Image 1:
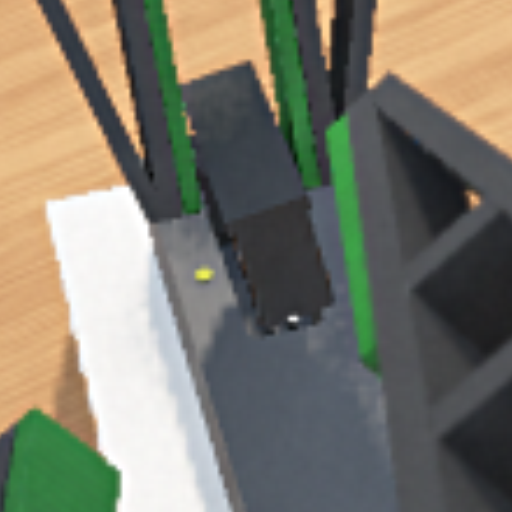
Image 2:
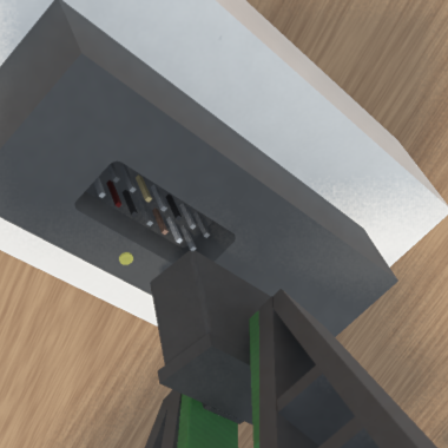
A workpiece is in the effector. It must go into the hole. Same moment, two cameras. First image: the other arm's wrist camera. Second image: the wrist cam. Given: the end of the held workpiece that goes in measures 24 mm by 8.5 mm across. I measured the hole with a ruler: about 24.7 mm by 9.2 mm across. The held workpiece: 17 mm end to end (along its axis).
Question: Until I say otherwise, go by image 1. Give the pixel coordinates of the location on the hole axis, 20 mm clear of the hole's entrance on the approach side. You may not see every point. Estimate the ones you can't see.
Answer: (250, 134)
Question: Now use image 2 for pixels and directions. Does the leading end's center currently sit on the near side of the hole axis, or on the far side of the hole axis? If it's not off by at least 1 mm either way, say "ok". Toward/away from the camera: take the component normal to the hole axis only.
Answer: far side
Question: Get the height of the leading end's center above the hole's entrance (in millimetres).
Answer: 11
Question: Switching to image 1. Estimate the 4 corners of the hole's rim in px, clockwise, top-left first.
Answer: (205, 208), (275, 193), (325, 322), (249, 339)
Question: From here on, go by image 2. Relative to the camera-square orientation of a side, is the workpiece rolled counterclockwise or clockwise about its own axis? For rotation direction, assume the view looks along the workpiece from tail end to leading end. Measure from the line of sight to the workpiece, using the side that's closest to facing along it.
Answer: counterclockwise
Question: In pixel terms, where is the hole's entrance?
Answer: (159, 222)
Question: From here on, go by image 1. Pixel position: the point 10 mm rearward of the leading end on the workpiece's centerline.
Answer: (254, 185)
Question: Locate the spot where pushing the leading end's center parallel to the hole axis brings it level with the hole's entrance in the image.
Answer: (281, 317)
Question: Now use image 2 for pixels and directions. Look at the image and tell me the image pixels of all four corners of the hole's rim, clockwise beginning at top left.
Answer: (115, 158), (239, 236), (197, 277), (70, 206)
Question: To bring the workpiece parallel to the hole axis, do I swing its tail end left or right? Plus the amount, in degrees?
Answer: 9 deg right
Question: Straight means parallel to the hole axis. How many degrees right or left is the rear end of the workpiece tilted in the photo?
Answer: 9° left.
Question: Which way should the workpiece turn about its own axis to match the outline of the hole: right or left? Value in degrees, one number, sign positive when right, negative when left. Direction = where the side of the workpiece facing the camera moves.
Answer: 0
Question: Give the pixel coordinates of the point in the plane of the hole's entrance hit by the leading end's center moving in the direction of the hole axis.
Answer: (206, 251)
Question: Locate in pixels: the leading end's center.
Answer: (229, 299)
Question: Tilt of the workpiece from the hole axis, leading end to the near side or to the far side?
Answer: near side
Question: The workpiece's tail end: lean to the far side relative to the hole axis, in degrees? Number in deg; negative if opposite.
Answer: 3
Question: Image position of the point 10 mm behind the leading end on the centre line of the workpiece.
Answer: (242, 355)
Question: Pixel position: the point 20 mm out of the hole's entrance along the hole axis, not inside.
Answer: (201, 318)
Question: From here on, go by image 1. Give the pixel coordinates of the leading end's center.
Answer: (275, 250)
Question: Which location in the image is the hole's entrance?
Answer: (263, 263)
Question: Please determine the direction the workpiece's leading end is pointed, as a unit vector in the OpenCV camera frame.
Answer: [0.23, 0.70, 0.68]
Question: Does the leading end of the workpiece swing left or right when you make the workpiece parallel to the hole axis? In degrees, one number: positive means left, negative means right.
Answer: 9
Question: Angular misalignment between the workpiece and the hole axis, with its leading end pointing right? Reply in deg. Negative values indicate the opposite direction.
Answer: 9
